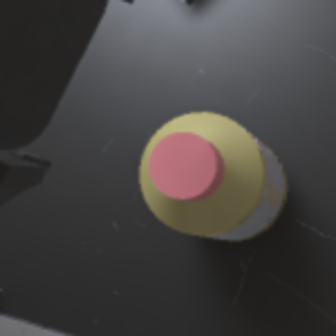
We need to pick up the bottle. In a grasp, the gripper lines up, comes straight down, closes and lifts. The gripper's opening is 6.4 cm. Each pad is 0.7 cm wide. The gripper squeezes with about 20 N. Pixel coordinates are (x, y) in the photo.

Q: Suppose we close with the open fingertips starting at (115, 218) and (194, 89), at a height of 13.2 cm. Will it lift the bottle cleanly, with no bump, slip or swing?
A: No.
